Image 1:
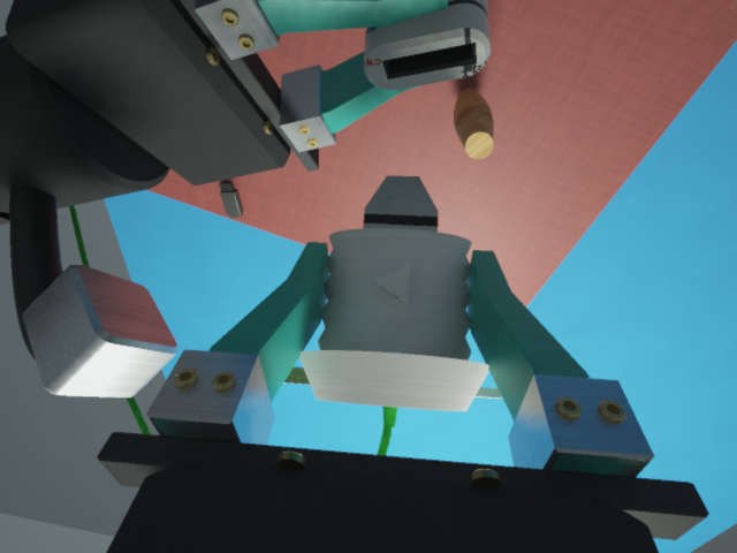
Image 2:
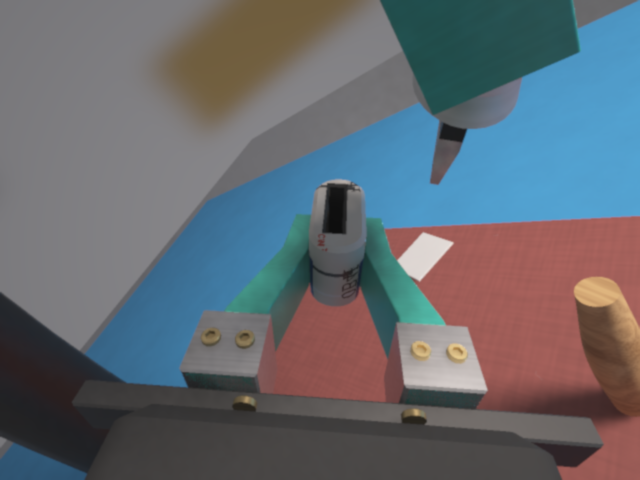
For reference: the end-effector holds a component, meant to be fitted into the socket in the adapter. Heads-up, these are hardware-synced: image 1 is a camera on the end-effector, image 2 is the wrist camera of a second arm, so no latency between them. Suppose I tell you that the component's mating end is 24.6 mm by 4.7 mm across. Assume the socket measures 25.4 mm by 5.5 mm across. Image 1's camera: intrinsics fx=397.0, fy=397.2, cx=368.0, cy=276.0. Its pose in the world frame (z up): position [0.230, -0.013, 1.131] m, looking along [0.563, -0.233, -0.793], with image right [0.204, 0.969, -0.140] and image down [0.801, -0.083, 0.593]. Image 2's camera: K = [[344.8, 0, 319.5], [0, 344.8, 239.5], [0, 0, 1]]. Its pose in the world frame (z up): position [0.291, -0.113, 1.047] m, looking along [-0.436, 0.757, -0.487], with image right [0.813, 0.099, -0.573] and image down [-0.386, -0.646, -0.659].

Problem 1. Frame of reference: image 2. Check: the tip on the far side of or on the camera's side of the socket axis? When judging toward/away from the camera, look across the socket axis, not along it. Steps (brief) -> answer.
Image 2: tip at (435, 172), socket at (335, 206)
Image 1: tip at (402, 177), socket at (429, 62)
Let g be the gap along the axis, d the offset away from image 2's camera, and s the offset to the right in image 2
s ≈ 27.0 mm
In image 2 it looks 9.9 mm out along the axis: 0.79 g + 0.6 d - 0.09 s = 9.9
In image 1 it looks -9.4 mm across the axis (right is positive): 1.0 d - 0.01 s = -9.4
Solving: g = 22.5 mm, d = -9.1 mm
Answer: camera's side
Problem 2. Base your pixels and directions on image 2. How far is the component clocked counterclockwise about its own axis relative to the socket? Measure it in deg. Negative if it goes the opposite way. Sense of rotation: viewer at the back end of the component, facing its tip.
-13
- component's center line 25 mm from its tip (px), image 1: (399, 244)
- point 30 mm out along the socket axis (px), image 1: (429, 147)
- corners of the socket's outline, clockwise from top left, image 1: (386, 62), (472, 45), (473, 61), (390, 76)
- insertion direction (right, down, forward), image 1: [0.04, -0.95, 0.30]
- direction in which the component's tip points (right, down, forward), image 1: [0.07, -0.96, 0.28]
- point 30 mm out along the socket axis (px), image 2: (339, 119)
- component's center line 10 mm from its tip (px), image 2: (446, 136)
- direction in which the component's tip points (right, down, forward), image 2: [-0.01, 0.70, 0.71]
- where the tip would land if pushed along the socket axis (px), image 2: (418, 236)
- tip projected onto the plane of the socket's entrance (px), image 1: (403, 123)
